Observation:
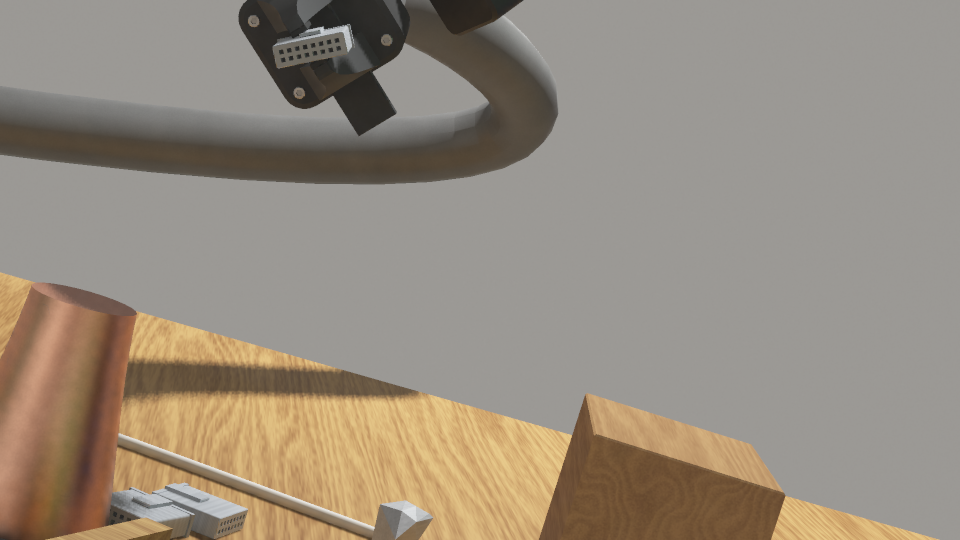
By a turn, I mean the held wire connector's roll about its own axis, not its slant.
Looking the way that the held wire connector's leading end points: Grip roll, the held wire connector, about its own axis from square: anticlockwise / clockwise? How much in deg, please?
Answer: anticlockwise, 19°
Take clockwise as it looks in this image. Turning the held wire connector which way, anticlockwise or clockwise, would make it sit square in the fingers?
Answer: anticlockwise
